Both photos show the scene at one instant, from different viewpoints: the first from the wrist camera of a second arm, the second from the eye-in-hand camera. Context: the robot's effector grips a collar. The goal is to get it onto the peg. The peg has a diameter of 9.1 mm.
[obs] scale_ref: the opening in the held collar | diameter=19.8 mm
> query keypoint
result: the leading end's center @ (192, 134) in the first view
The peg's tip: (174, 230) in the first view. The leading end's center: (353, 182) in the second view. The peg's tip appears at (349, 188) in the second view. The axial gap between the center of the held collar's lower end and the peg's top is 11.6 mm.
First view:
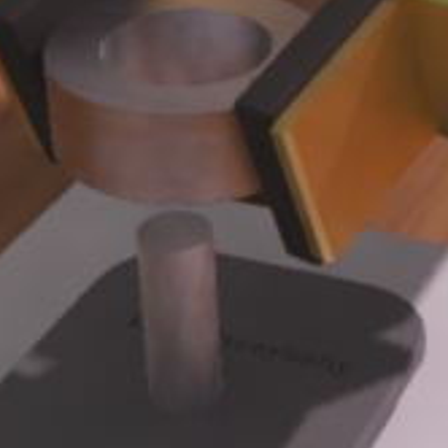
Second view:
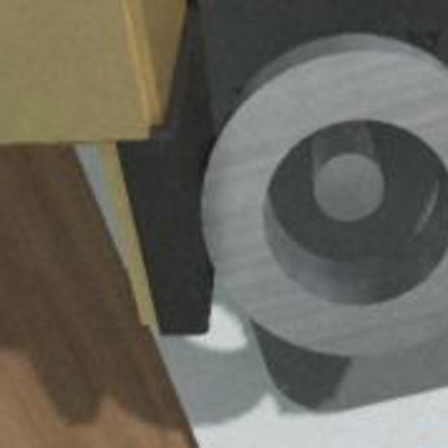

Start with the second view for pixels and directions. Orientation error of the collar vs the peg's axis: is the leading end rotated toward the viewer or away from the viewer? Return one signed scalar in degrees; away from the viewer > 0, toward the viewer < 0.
0
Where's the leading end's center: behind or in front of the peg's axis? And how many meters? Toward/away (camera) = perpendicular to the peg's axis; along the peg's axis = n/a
In front, 0.004 m
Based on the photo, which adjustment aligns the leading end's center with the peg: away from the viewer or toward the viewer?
Away
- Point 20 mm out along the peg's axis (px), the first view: (164, 87)
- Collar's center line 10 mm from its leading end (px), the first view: (188, 61)
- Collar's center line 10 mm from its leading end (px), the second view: (358, 211)
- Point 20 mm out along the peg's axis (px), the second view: (358, 244)
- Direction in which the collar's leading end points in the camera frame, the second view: [-0.02, -0.47, 0.88]
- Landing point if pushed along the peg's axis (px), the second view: (348, 155)
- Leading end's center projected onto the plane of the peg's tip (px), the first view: (197, 214)
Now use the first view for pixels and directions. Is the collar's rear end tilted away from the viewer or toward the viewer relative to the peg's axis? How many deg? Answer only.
0°
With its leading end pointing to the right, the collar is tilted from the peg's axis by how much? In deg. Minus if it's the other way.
0
